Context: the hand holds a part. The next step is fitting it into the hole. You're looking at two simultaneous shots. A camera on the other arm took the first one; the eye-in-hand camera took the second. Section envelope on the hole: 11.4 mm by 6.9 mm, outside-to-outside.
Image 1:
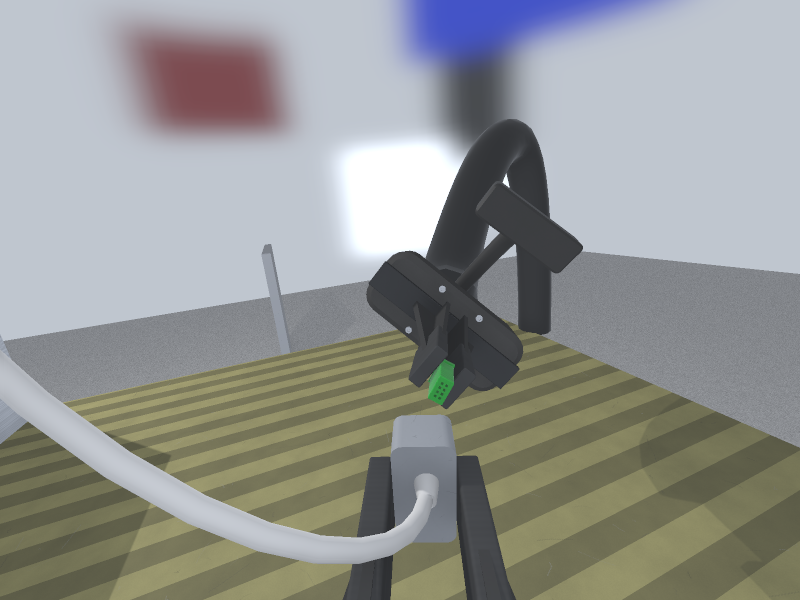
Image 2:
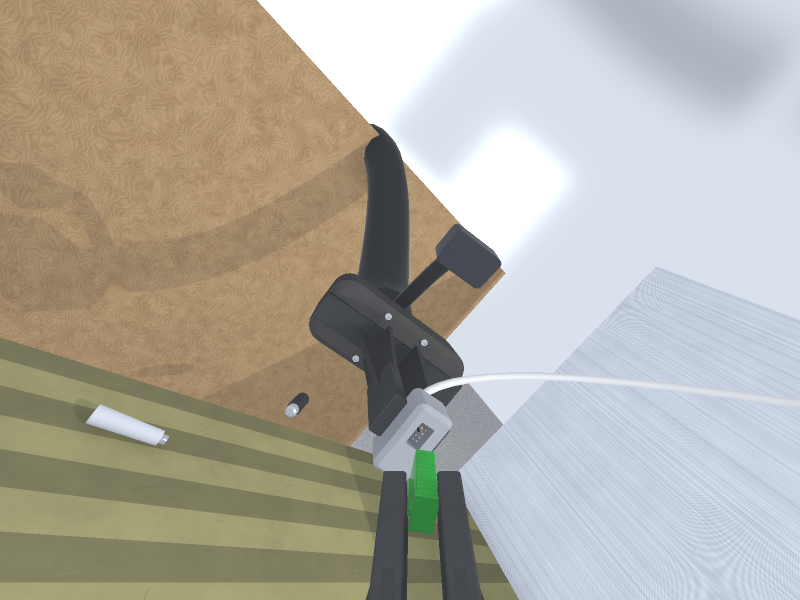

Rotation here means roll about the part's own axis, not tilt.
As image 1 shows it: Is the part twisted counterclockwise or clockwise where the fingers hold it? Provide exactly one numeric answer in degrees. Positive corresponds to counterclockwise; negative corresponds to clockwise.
12

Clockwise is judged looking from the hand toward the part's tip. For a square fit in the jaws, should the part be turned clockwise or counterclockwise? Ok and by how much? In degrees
Counterclockwise, 12°
